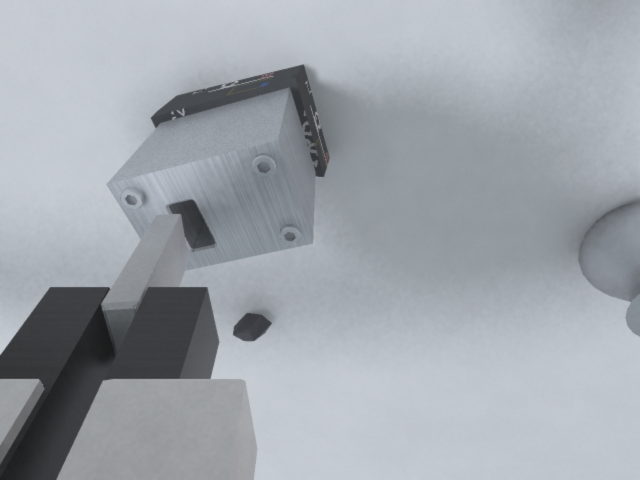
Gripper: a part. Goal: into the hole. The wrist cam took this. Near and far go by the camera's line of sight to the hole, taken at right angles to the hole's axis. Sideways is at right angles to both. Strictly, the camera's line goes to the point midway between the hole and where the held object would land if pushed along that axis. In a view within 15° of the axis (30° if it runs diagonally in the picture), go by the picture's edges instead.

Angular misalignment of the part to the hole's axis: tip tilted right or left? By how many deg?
left, 1°
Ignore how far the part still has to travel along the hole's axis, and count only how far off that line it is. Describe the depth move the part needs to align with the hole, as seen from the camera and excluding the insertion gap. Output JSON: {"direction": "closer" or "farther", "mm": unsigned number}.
{"direction": "closer", "mm": 3.0}
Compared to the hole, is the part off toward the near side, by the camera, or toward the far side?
Toward the far side, 3.0 mm.
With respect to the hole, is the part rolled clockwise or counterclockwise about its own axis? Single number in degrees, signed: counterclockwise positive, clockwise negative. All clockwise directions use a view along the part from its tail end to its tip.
-15
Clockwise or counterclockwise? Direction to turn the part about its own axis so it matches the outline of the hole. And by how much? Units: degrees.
counterclockwise, 15°
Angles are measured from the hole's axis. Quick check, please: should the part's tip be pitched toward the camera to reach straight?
Yes
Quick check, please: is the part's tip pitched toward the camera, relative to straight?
No
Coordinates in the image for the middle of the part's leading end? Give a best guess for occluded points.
(173, 237)
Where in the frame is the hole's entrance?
(192, 226)
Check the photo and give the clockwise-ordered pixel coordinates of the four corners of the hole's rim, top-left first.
(166, 206), (192, 200), (215, 245), (191, 250)
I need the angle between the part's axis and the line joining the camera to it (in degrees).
28°
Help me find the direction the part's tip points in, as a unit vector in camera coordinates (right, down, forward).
[-0.11, -0.44, 0.89]
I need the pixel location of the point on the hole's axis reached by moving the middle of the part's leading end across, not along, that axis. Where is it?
(188, 235)
